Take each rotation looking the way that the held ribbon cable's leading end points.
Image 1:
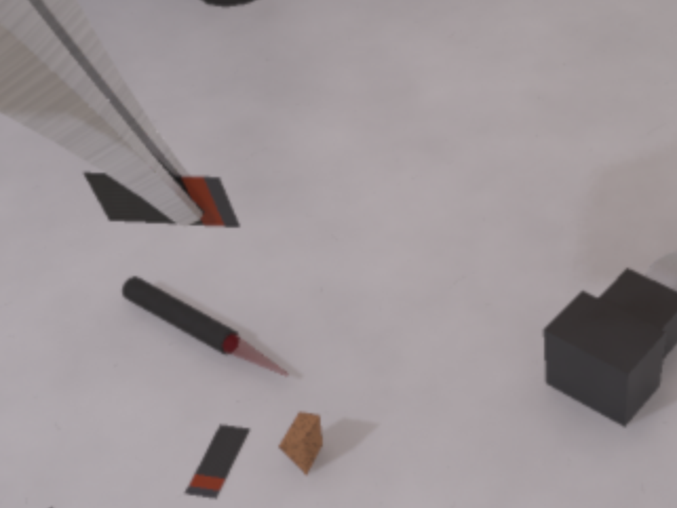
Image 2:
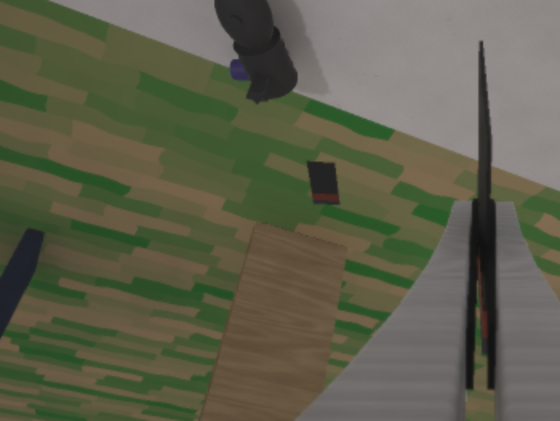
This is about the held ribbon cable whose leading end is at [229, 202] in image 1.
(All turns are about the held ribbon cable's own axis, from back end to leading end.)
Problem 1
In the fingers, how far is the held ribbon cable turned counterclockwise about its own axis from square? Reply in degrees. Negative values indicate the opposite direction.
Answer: 4
